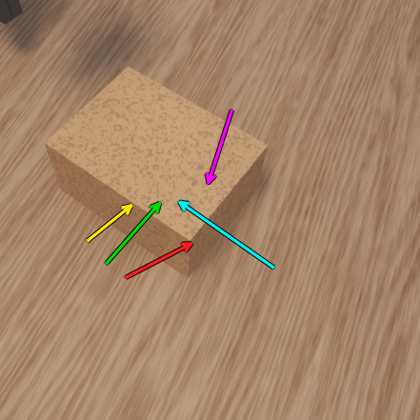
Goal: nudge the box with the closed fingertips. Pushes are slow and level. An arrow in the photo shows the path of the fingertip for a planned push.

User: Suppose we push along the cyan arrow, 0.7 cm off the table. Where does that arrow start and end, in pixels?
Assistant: From [273, 267] to [179, 202]

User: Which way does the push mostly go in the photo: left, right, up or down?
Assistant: left

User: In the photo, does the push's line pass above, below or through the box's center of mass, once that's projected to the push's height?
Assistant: Through it

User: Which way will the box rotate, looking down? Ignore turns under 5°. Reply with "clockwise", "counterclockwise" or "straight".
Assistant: straight
